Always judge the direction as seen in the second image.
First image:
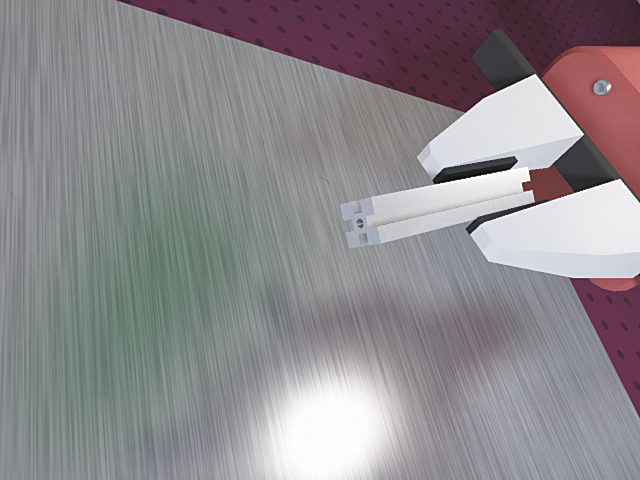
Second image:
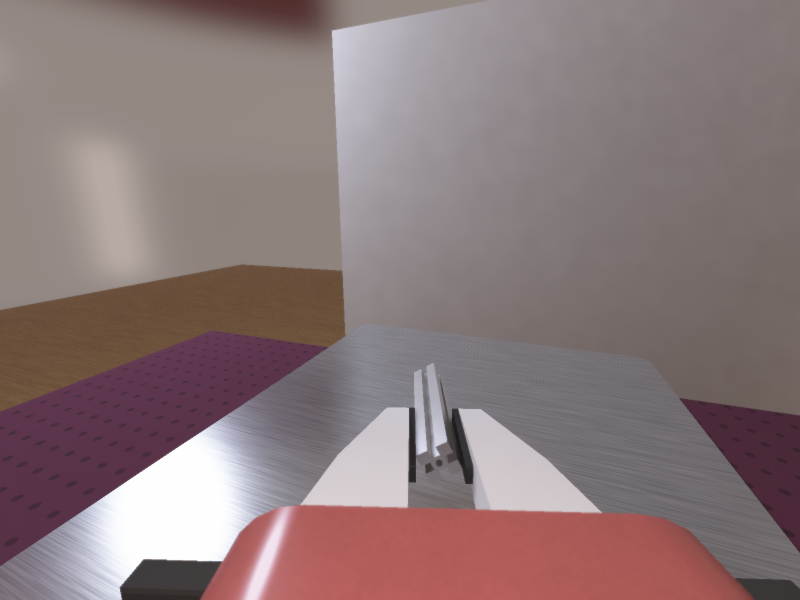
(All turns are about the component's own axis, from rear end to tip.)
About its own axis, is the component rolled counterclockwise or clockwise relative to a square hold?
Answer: counterclockwise

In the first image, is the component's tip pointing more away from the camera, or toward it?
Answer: toward
